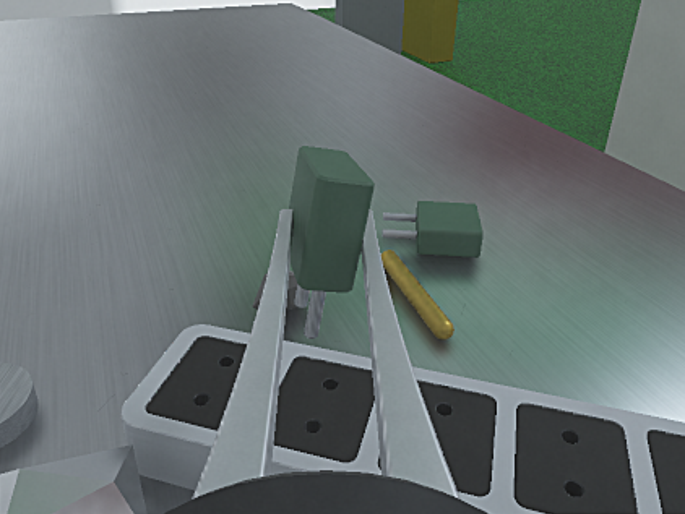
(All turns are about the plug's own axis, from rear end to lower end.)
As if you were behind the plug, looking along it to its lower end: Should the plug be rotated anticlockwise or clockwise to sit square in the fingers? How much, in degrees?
11.5° clockwise
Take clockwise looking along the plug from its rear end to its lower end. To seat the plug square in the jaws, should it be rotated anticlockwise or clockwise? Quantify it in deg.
11.5° clockwise
